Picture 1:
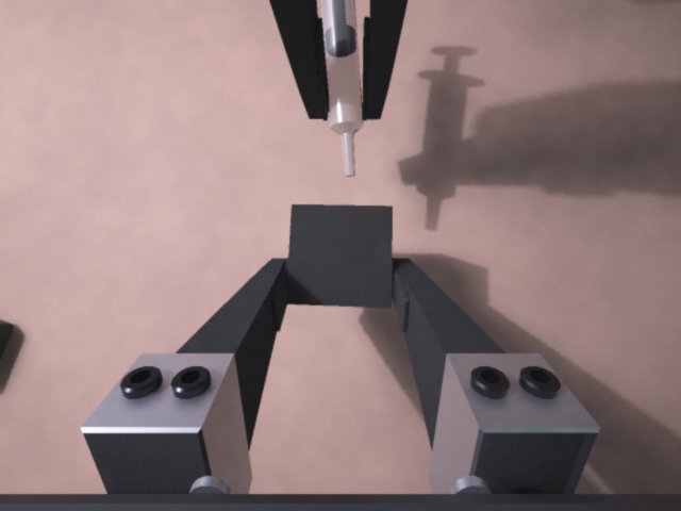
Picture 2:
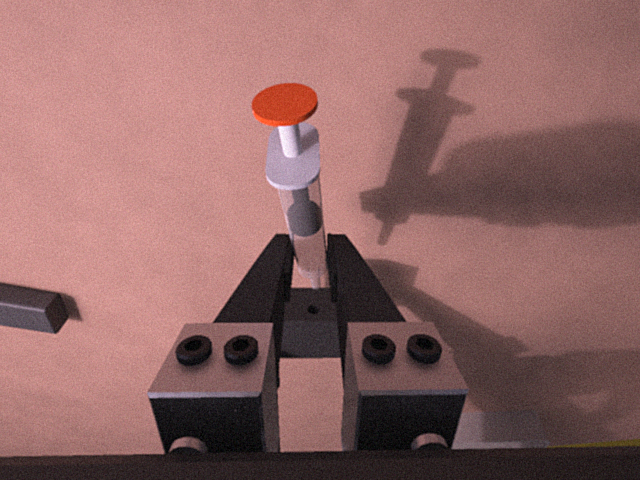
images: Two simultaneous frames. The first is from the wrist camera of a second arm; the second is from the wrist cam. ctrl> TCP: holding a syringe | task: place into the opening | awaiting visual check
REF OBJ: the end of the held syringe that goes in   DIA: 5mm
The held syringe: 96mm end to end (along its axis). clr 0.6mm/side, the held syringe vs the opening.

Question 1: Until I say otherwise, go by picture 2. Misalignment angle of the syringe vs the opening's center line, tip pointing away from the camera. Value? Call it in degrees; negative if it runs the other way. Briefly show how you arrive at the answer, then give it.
If it were straight, the syringe would be seen about 40° from end-on
It's seen about 27° from end-on
Its tail end leans 40 - 27 = 13° towards the camera, so its tip points away from the camera
Answer: 13
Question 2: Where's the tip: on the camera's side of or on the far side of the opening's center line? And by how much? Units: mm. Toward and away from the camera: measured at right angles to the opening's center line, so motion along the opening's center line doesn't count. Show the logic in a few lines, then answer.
Picture 2: tip at [316, 285], opening at [313, 309]
Picture 1: tip at [350, 175], opening at [345, 210]
Let g be the gap along the axis, d the offset away from picture 2's camera, and s the offset to the right in picture 2
s ≈ 1.2 mm
In picture 2 it looks 11.0 mm out along the axis: 0.58 g + 0.81 d - 0.01 s = 11.0
In picture 1 it looks 13.6 mm out along the axis: 0.96 g - 0.27 d + 0.02 s = 13.6
Solving: g = 15.0 mm, d = 2.9 mm
Answer: 2.9 mm to the far side
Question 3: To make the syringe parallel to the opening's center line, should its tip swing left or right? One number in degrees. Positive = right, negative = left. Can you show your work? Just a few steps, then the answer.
Tip at [316, 285]
50 mm back along its center line: [305, 221]
If it were straight, that would be at [318, 200]
The difference has a component of 12.4 px left
At about 2.74 px/mm, that's 12.4 / 2.74 = 4.5 mm
Its tail end leans asin(4.5 / 50) = 5° that way, so its tip points right
Answer: -5
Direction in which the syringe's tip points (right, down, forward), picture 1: [0.07, 1.00, 0.07]
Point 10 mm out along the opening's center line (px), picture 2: [313, 297]
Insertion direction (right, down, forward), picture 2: [-0.02, 0.74, 0.67]
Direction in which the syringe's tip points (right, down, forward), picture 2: [0.07, 0.58, 0.81]
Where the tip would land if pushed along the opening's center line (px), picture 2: [316, 304]
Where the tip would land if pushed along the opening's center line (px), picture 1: [349, 212]
